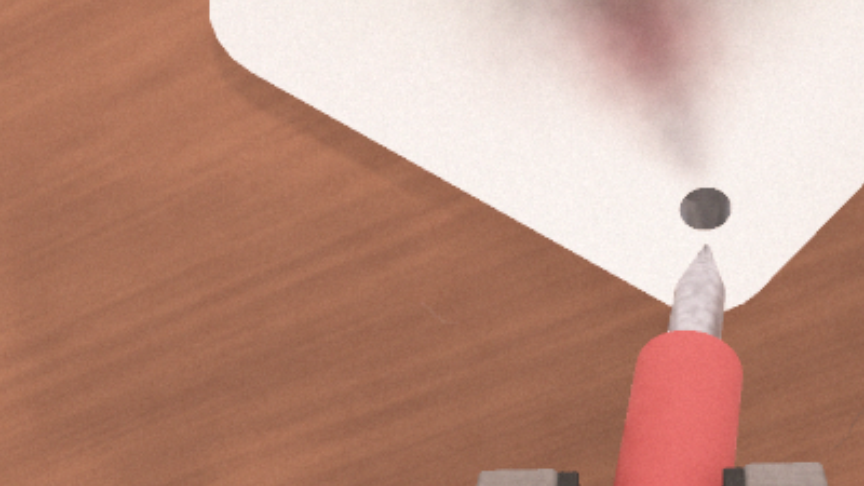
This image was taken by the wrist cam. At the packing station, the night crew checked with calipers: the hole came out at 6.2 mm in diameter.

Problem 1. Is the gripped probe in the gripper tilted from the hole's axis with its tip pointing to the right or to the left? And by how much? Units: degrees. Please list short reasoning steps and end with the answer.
Tip at [706, 247]
30 mm back along its center line: [681, 428]
If it were straight, that would be at [728, 431]
The difference has a component of 46.2 px to the left
At about 10.41 px/mm, that's 46.2 / 10.41 = 4.4 mm
Its tail end leans asin(4.4 / 30) = 8° that way, so its tip points to the right
So: right, 8°
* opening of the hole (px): [705, 209]
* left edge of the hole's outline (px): [679, 212]
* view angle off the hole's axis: 35°
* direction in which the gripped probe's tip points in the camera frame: [0.13, -0.59, 0.80]
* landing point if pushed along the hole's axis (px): [702, 212]
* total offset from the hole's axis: 0.6 mm
